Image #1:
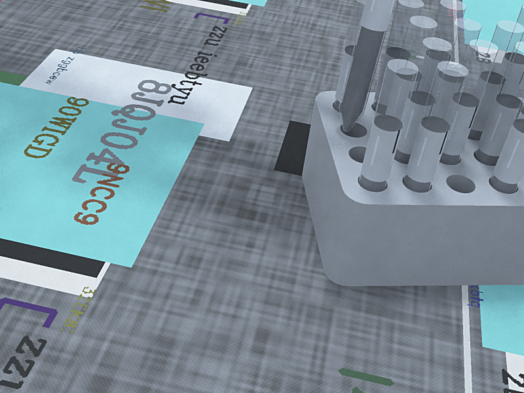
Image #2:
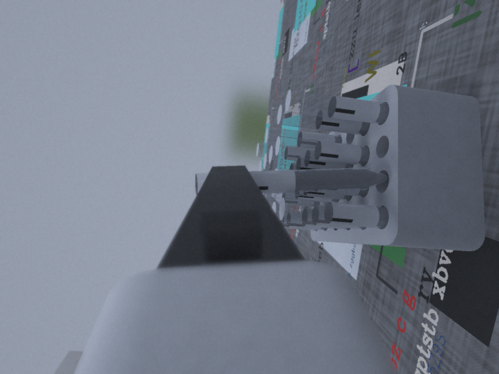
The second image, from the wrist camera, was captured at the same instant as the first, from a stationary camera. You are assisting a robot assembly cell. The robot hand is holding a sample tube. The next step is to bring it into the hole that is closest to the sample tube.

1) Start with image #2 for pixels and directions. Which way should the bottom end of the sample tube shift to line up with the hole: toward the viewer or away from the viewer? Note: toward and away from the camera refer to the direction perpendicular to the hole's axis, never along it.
Away
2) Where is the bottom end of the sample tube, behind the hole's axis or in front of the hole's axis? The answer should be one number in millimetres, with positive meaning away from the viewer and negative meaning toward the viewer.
-3.8
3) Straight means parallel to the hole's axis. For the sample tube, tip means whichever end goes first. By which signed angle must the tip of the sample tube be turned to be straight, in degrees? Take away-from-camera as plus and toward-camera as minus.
+3°
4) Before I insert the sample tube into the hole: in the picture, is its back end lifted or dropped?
Dropped
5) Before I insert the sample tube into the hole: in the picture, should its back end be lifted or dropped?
Lifted
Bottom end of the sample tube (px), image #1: (346, 130)
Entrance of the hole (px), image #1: (353, 129)
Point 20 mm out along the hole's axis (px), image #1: (361, 94)
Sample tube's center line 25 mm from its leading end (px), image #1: (358, 83)
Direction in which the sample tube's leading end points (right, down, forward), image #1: [-0.17, 0.84, 0.52]
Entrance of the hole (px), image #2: (382, 181)
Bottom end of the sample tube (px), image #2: (385, 177)
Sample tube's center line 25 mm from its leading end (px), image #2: (342, 179)
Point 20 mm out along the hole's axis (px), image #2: (349, 178)
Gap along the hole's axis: 0.4 mm
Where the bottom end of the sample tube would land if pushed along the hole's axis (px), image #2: (386, 178)
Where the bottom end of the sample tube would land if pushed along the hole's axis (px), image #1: (345, 131)
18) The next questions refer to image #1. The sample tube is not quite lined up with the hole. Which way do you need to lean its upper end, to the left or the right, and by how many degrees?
To the left, 2°
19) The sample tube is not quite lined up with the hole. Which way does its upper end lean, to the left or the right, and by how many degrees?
To the right, 2°
